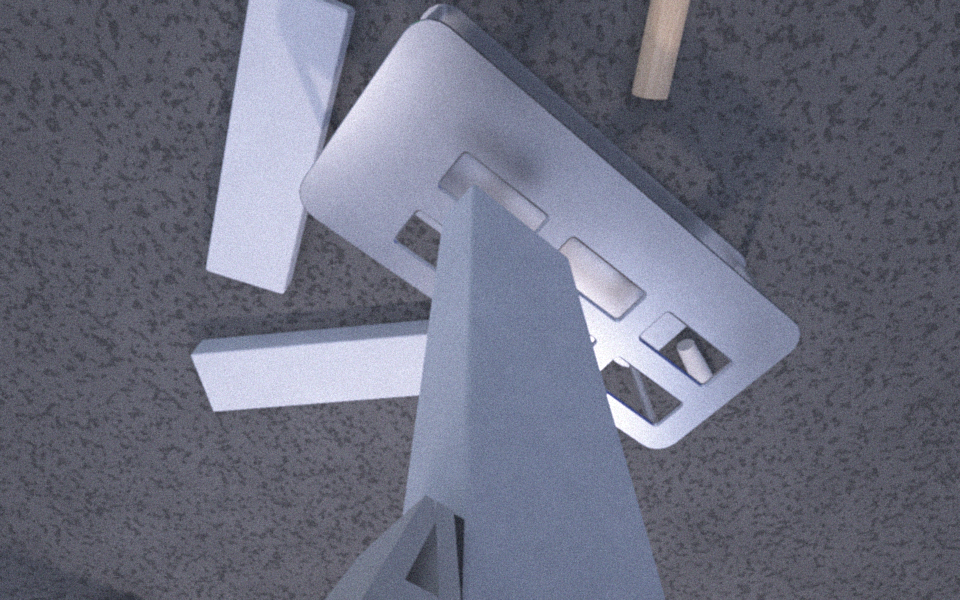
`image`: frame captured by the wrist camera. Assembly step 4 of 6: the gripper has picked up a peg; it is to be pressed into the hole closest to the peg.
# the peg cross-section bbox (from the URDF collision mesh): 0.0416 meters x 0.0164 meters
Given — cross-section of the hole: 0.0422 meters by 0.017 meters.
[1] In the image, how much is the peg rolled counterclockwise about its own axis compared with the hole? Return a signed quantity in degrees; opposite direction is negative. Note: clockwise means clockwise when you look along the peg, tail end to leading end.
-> -1
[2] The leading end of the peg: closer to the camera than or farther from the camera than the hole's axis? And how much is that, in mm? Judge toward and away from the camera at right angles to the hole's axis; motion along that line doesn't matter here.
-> closer, 4 mm
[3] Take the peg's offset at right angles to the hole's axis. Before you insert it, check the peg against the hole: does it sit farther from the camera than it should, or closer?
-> Closer
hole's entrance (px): (494, 202)
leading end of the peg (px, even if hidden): (506, 239)
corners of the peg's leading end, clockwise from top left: (474, 186), (564, 258), (536, 287), (446, 218)
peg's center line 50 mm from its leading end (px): (513, 316)
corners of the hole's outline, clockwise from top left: (465, 152), (548, 217), (520, 248), (438, 185)
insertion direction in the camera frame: [0.02, -0.49, 0.87]
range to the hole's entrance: 25.2 cm
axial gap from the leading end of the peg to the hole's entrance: 46 mm
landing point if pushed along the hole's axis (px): (505, 192)
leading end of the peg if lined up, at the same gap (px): (493, 250)
